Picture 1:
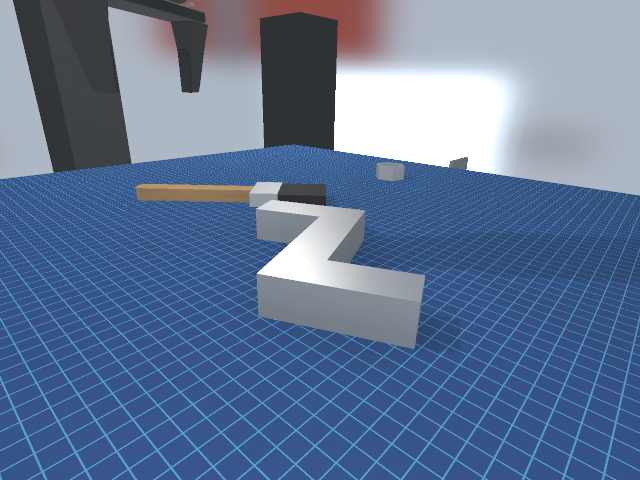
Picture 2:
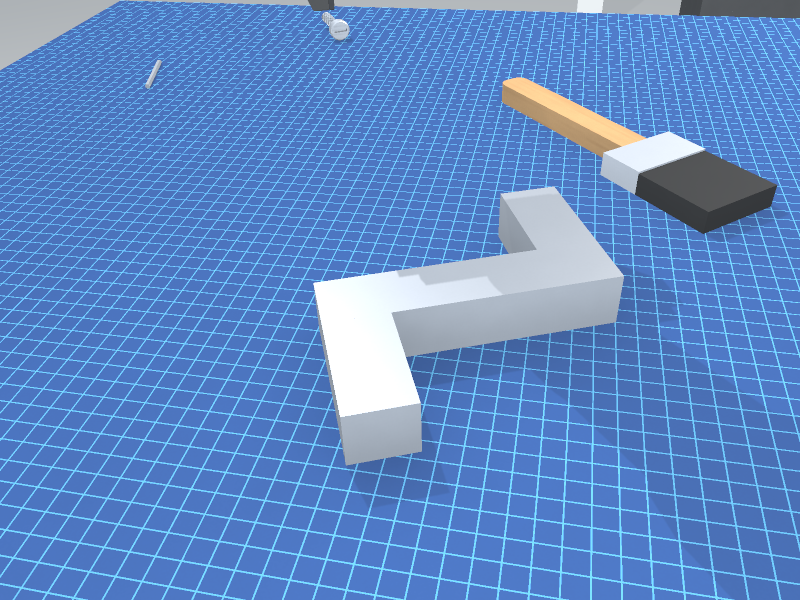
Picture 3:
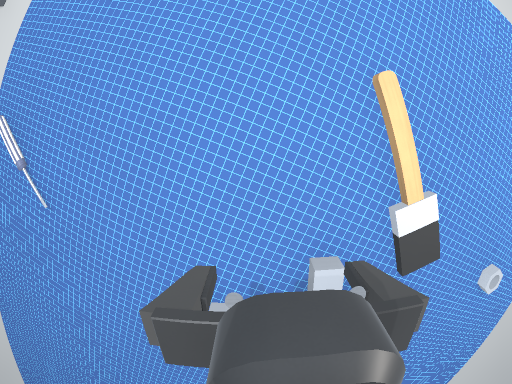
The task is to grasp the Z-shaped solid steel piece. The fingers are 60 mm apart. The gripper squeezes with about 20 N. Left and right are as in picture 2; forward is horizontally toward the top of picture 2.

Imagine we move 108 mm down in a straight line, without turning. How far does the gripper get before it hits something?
About 100 mm
